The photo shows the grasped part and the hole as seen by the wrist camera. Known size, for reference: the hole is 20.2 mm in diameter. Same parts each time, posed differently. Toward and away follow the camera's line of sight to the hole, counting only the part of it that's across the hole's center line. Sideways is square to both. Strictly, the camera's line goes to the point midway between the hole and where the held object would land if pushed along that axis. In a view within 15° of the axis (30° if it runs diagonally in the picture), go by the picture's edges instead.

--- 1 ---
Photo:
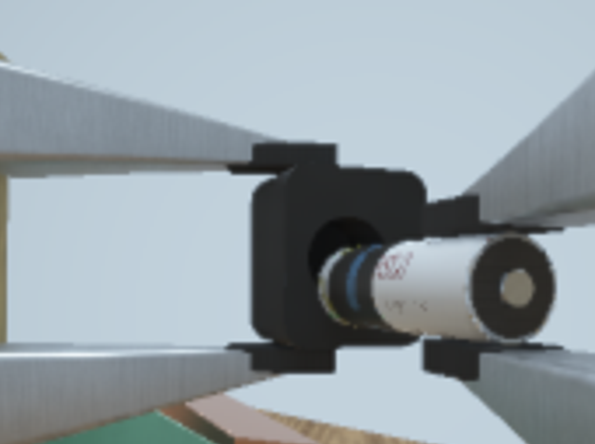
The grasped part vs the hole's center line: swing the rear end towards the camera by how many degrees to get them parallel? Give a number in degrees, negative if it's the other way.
0

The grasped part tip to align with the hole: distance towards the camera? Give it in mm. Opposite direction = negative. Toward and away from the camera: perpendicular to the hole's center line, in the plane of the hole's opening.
1.3
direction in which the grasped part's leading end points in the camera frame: [-0.42, -0.03, 0.91]

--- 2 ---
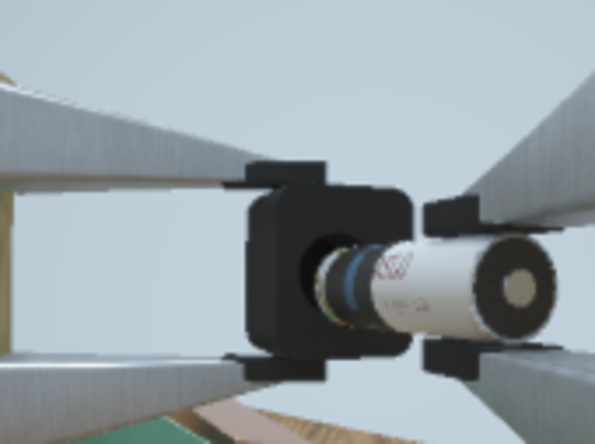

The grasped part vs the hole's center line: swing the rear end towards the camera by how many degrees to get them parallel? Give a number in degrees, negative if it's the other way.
2

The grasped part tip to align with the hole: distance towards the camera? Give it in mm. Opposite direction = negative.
0.2
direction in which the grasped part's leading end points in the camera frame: [-0.44, -0.03, 0.90]

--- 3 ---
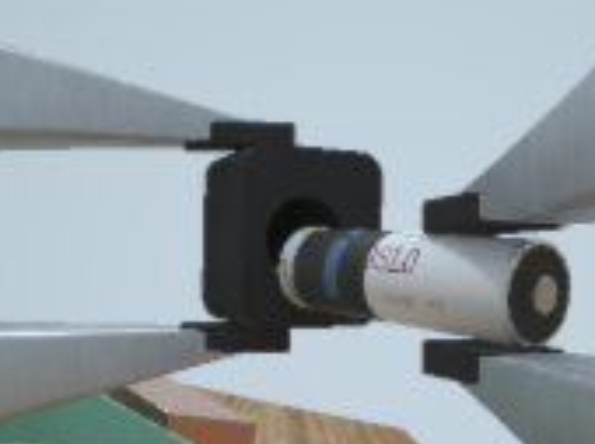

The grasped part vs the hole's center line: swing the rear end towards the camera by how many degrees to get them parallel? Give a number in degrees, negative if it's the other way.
9

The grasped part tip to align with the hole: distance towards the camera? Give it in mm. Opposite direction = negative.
-1.6
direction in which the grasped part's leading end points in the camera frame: [-0.64, -0.11, 0.76]

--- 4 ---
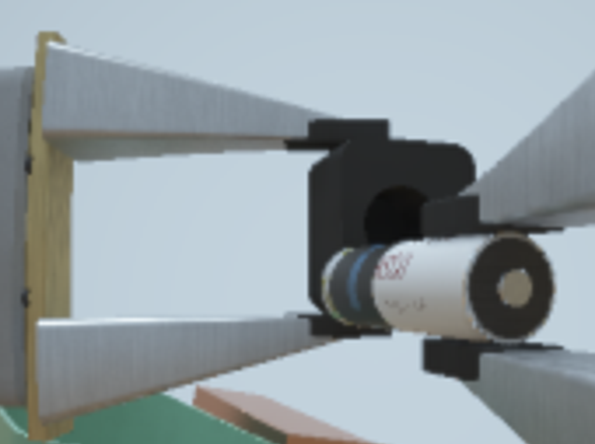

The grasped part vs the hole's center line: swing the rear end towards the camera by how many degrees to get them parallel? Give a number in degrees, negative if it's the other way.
2

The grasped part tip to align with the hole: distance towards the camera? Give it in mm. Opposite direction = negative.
-15.9
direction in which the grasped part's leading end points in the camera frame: [-0.40, -0.03, 0.91]

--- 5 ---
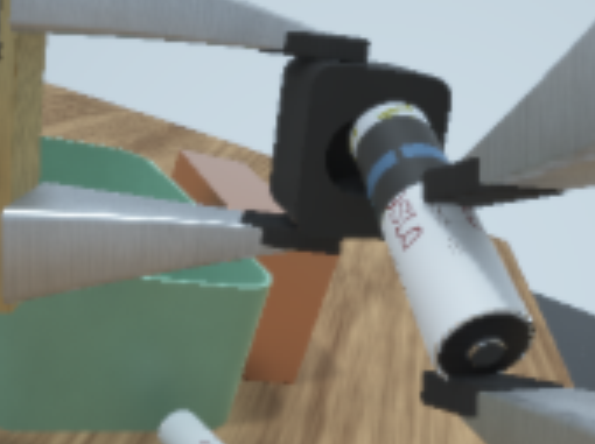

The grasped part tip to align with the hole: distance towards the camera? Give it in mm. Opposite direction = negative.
-3.3
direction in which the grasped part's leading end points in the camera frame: [-0.23, -0.70, 0.67]

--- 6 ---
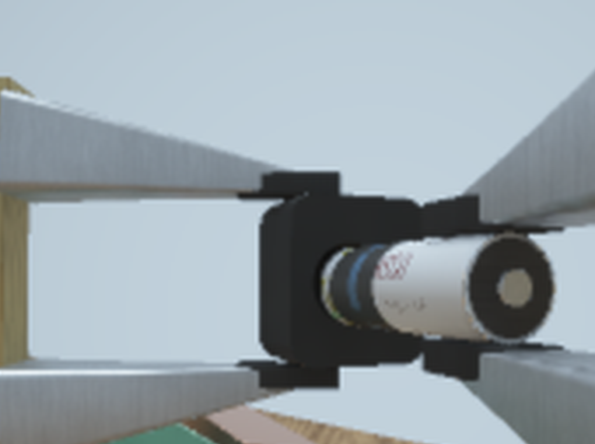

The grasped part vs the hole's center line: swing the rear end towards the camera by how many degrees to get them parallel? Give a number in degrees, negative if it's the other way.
0

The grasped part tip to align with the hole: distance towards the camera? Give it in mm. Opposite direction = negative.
-2.8
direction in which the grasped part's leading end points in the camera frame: [-0.40, -0.03, 0.91]

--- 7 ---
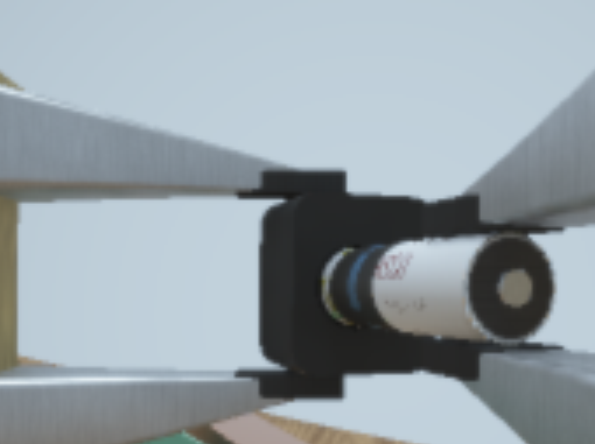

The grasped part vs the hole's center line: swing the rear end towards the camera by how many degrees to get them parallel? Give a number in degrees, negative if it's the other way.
0

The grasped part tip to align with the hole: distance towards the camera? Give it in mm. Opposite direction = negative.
0.0
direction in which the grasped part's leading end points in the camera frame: [-0.40, -0.03, 0.91]

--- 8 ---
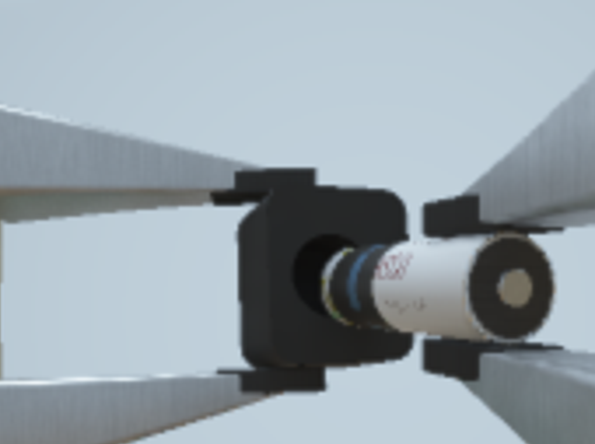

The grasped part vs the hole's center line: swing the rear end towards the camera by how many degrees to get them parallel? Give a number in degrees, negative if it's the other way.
-3

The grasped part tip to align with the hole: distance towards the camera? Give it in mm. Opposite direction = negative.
3.1
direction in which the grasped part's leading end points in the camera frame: [-0.40, -0.03, 0.91]
